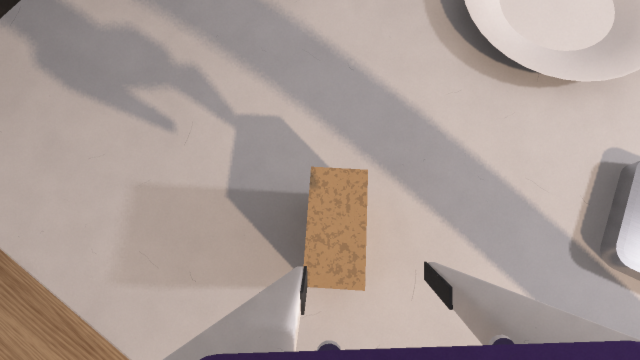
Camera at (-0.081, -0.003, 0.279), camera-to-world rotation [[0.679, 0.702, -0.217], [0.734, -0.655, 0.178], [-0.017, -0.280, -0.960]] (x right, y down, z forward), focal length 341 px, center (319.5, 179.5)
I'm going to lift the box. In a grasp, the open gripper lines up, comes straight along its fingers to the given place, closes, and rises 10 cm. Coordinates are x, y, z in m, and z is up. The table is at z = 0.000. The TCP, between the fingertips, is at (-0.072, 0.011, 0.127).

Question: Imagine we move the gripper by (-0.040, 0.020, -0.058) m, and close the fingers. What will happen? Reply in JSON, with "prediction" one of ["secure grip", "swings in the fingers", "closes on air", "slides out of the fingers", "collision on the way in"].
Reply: {"prediction": "secure grip"}
